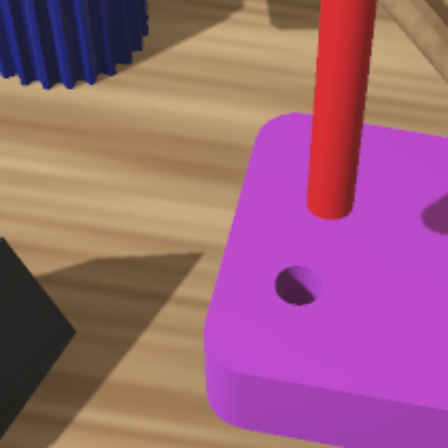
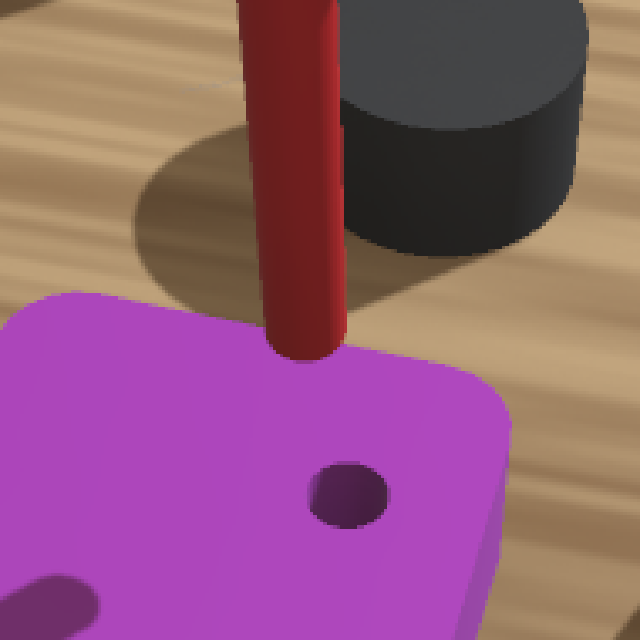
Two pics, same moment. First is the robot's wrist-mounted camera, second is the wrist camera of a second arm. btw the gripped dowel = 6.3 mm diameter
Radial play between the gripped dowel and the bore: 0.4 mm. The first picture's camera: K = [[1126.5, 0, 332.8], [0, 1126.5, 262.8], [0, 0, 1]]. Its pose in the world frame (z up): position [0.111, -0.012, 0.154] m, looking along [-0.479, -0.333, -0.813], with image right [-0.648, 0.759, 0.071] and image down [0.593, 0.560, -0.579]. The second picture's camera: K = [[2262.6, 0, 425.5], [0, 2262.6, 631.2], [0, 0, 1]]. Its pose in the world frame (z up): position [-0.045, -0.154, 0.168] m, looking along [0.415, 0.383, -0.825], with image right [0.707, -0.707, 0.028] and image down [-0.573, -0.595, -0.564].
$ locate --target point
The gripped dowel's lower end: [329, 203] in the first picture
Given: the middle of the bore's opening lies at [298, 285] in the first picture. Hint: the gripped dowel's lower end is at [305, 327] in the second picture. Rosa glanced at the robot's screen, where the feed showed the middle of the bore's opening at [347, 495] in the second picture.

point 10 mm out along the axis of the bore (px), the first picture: [301, 245]
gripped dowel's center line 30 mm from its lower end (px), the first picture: [348, 12]
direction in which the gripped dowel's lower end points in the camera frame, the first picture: [-0.07, 0.68, 0.73]
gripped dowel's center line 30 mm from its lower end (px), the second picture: [290, 66]
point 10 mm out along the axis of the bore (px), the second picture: [347, 419]
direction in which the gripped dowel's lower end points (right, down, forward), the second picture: [-0.02, 0.45, 0.89]
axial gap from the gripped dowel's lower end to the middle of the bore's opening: 20.1 mm
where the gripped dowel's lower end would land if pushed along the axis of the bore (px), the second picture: [309, 488]
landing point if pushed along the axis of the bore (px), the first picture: [320, 288]
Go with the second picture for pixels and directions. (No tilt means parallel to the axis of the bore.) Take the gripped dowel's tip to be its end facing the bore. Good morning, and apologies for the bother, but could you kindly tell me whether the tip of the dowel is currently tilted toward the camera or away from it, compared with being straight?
Away
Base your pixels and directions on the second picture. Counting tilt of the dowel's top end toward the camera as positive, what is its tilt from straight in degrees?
8°
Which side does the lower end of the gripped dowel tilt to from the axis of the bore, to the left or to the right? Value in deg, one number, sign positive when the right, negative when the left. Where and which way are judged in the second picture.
+1
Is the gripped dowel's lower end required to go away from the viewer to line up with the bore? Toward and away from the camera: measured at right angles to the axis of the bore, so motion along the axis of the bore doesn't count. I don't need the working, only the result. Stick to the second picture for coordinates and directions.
no
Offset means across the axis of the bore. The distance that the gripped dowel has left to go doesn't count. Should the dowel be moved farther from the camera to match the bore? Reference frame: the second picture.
No
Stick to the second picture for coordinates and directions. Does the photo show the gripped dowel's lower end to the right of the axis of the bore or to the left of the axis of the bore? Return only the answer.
left
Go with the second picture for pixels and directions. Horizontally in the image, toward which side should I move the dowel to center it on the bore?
The right.
